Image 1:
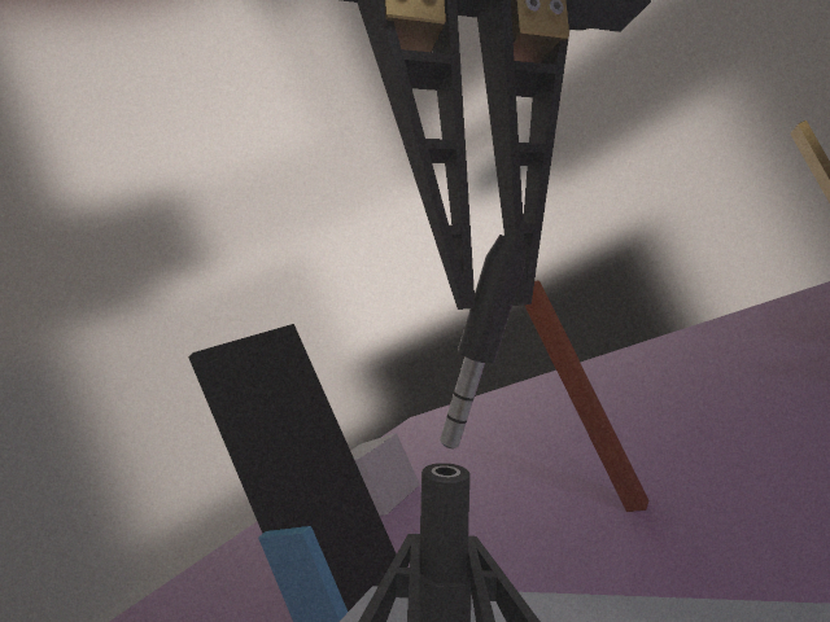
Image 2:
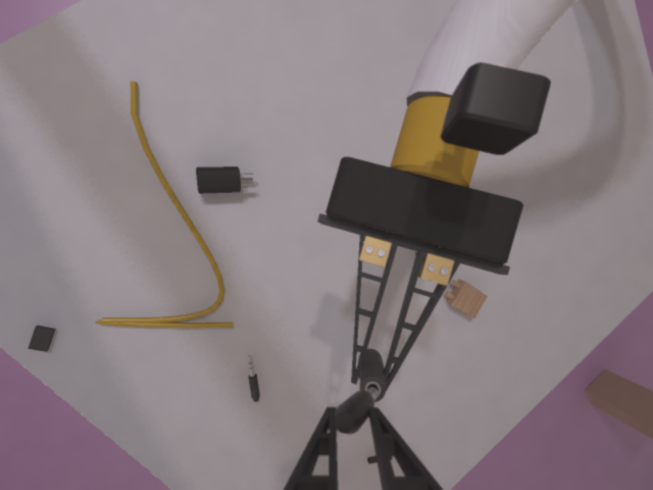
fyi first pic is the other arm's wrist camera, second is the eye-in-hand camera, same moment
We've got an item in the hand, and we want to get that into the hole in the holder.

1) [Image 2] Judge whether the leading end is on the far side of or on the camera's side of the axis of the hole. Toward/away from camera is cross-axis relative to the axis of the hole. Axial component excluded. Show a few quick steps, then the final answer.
Image 2: leading end at (373, 392), hole at (372, 389)
Image 1: leading end at (448, 445), hole at (445, 471)
Let g be the gap along the axis, d the offset away from image 2's camera, and s the offset to the right in image 2
s ≈ -0.1 mm
In image 2 it looks 1.8 mm out along the axis: 0.35 g + 0.94 d = 1.8
In image 1 it looks 7.8 mm out along the axis: 0.93 g + 0.33 d - 0.15 s = 7.8
Solving: g = 8.9 mm, d = -1.4 mm
So: camera's side
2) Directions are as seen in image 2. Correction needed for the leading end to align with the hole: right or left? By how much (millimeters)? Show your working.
Leading end at (373, 392), hole at (372, 389)
Gap along the axis ≈ 8.9 mm
Pushed straight in, it lands at (372, 387)
Its miss has a component of 0.1 px left
Scale that way ≈ 1.7 px/mm
Offset = 0.1 / 1.7 = 0.1 mm
So: right, 0.1 mm
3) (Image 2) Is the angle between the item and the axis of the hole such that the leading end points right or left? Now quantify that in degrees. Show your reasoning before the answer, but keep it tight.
Leading end at (373, 392)
50 mm back along its center line: (353, 412)
If it were straight, that would be at (377, 439)
The difference has a component of 21.4 px left
At about 2.37 px/mm, that's 21.4 / 2.37 = 9.0 mm
Its back end leans asin(9.0 / 50) = 10° that way, so its leading end points right
So: right, 10°
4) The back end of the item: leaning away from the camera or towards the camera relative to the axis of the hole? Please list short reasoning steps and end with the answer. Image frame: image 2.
Leading end at (373, 392)
50 mm back along its center line: (353, 412)
If it were straight, that would be at (377, 439)
The difference has a component of 25.3 px towards the camera
At about 2.43 px/mm, that's 25.3 / 2.43 = 10.4 mm
Its back end leans asin(10.4 / 50) = 12° that way, so its leading end points away from the camera
So: towards
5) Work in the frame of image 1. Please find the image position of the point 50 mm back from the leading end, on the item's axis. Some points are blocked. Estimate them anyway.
(495, 293)
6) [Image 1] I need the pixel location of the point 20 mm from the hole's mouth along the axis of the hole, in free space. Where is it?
(447, 408)
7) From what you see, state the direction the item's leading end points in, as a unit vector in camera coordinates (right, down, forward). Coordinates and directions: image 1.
[-0.27, 0.95, 0.15]
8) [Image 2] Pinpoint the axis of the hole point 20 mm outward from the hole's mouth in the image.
(374, 403)
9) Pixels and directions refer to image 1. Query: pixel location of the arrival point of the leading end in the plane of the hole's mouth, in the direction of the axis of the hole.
(447, 473)
